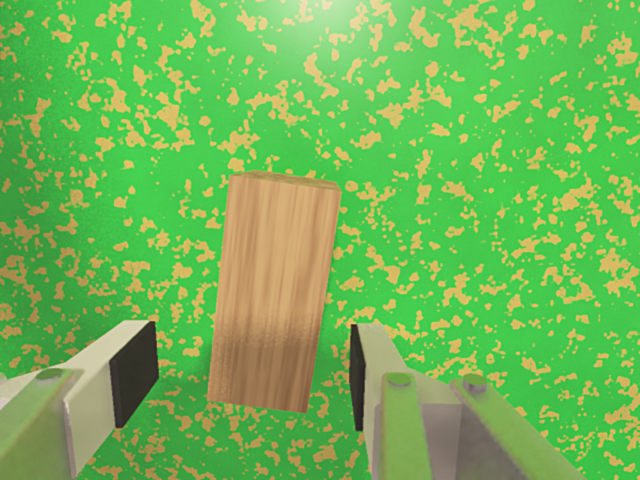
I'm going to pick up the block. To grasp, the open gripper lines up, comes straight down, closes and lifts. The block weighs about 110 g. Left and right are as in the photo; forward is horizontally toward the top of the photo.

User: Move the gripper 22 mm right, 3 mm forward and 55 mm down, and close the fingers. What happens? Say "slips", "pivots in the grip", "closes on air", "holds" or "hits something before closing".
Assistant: hits something before closing
